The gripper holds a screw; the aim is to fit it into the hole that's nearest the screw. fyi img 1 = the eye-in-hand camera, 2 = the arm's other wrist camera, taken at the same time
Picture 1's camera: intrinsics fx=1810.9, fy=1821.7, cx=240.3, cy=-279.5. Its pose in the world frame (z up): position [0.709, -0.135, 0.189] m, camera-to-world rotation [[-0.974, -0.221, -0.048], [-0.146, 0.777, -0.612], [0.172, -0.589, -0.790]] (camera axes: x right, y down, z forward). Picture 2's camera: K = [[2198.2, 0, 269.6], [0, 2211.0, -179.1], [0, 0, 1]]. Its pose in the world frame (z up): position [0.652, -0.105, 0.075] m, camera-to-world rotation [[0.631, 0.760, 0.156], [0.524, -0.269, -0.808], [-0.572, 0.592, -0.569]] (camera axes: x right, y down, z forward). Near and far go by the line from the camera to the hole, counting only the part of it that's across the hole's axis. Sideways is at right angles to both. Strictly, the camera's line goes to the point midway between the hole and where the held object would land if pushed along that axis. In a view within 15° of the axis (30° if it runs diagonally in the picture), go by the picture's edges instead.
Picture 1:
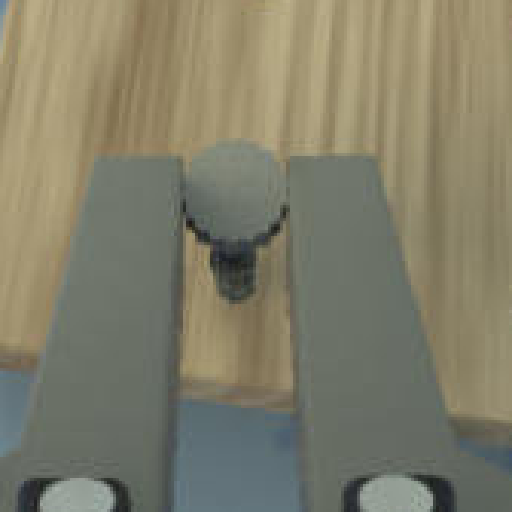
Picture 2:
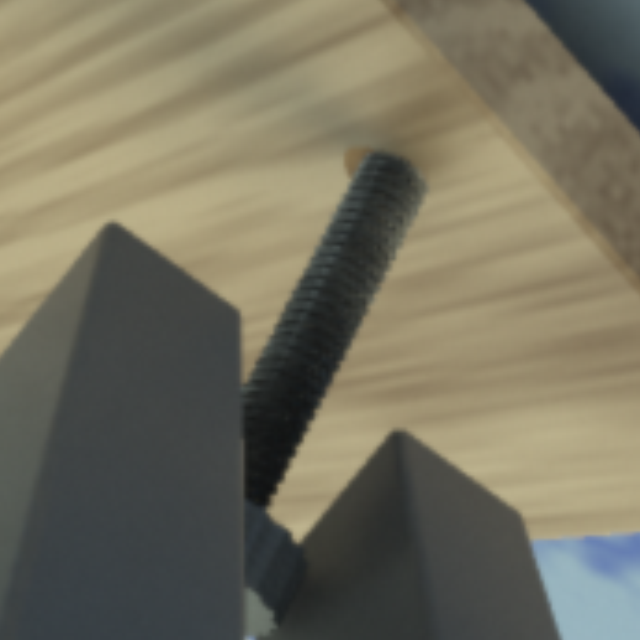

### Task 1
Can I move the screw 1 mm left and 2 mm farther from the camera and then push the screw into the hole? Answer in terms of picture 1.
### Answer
No. Tilt the screw's rear end 9° right and 4° farther from the camera, pivoting on its tip. Then make that move, and guide it straight in.
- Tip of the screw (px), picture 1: (235,284)
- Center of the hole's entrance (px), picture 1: (233,261)
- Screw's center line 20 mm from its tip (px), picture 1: (235,207)
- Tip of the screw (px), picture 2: (396,172)
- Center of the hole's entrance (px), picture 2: (380,179)
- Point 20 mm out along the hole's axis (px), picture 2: (159,459)
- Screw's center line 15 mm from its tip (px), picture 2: (272,414)
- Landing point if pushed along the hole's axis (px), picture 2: (401,166)
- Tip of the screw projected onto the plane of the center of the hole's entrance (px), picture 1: (234,286)
